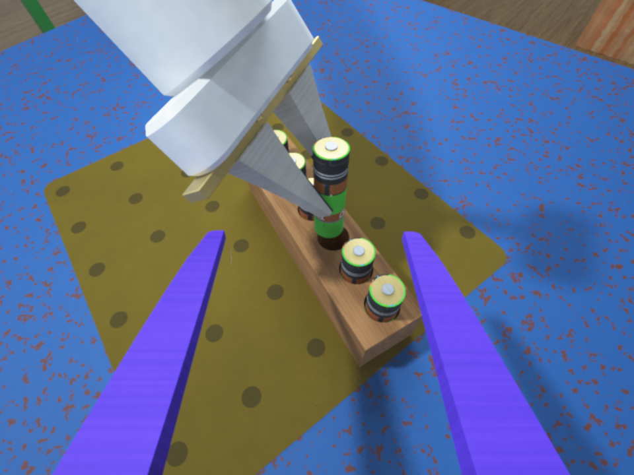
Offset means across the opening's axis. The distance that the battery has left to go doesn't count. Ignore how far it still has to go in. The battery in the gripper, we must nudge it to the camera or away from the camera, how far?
To the camera, 4.8 mm.
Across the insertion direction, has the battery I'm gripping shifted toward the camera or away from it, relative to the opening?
It has shifted away from the camera.
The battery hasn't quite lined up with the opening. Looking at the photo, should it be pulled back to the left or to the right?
It should be pulled back to the right.
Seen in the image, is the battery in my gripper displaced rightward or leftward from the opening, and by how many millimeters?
Leftward, 3.3 mm
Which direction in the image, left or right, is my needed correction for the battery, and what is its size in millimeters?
Right, 3.3 mm
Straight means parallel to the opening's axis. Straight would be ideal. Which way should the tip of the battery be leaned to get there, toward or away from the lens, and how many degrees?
Away from the lens, 5°
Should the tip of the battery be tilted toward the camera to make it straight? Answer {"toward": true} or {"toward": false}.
{"toward": false}
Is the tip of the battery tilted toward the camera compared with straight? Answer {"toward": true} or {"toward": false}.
{"toward": true}
